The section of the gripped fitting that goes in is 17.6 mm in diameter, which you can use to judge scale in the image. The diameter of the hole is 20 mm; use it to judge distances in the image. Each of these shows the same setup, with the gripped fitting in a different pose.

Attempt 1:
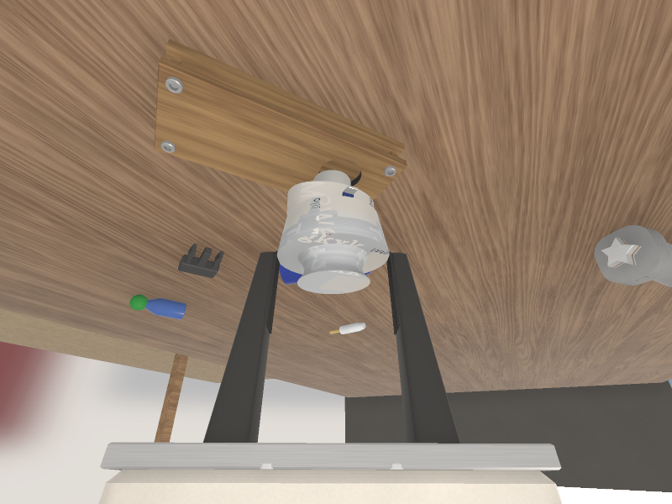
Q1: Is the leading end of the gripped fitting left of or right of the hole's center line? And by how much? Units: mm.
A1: Left, 4 mm
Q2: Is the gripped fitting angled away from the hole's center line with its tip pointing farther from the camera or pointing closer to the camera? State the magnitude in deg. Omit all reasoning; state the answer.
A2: Closer, 6 degrees
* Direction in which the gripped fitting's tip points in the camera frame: [-0.02, -0.91, 0.41]
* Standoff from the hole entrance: 3 mm

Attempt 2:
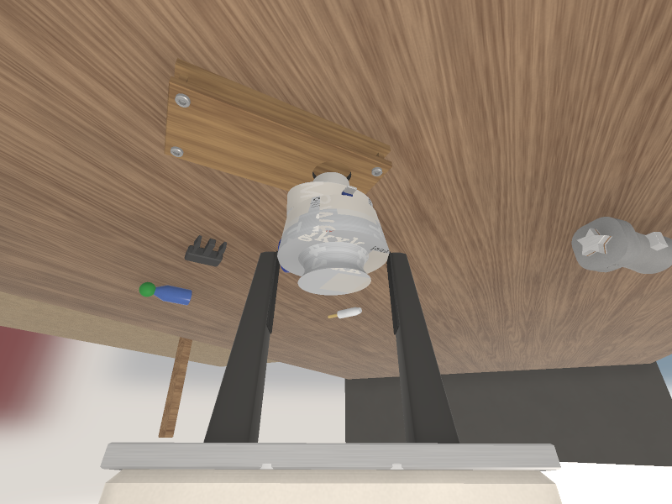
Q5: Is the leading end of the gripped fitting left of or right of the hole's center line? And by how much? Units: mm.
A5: Left, 1 mm
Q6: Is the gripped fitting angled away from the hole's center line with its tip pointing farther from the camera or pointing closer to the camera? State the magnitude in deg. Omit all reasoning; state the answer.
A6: 0 degrees
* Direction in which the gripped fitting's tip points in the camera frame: [-0.04, -0.89, 0.45]
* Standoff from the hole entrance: 13 mm

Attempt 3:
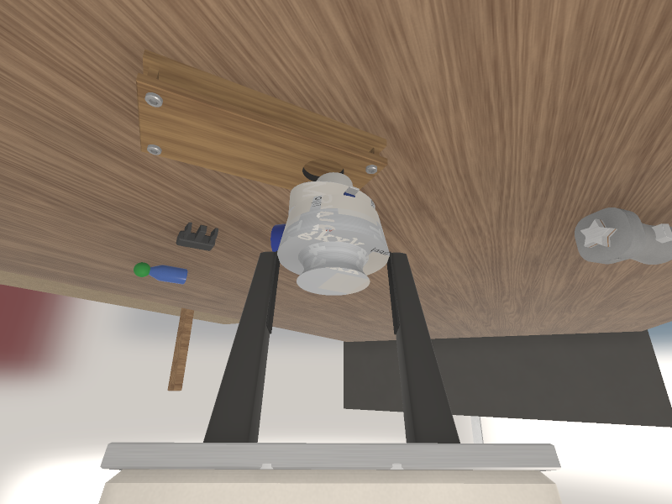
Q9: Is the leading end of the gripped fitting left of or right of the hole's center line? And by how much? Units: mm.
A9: Right, 5 mm
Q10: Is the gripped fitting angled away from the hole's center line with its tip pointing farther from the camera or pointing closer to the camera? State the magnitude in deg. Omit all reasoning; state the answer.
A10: Farther, 7 degrees
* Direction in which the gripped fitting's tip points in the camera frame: [0.00, -0.89, 0.46]
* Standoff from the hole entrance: 7 mm

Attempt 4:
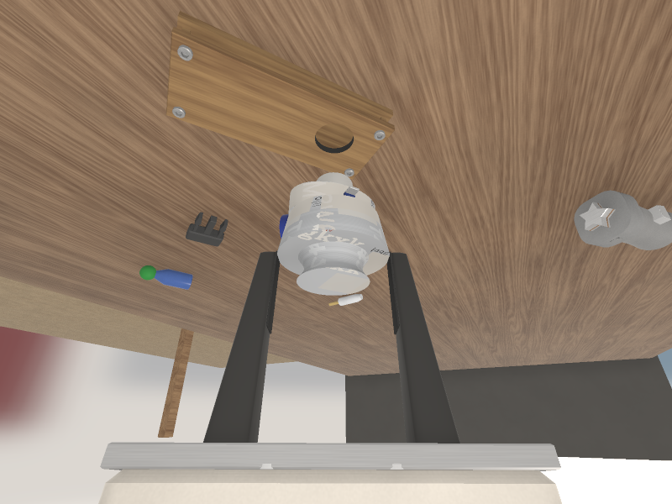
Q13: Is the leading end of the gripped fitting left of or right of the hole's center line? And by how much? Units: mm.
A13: 0 mm
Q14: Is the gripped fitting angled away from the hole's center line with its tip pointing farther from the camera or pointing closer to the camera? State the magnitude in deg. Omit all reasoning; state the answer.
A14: 0 degrees
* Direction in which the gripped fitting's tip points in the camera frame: [0.00, -0.89, 0.46]
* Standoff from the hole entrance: 29 mm

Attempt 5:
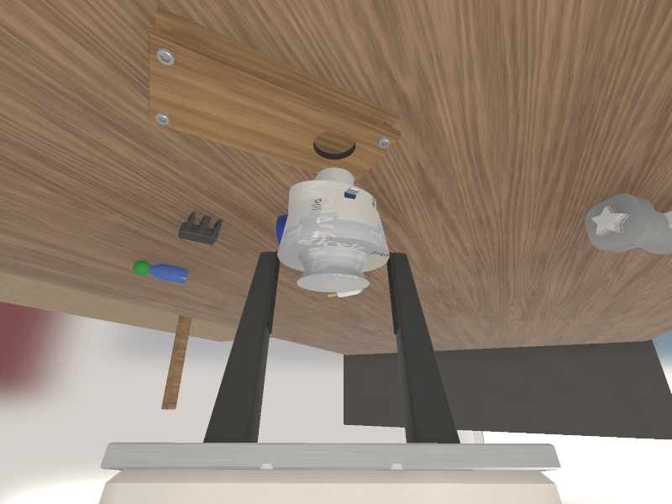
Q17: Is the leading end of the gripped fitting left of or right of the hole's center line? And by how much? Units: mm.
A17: 0 mm
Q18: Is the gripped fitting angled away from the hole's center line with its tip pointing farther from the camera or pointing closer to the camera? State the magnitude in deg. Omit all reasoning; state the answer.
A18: Closer, 3 degrees
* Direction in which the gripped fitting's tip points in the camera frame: [0.01, -0.94, 0.35]
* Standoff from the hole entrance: 16 mm
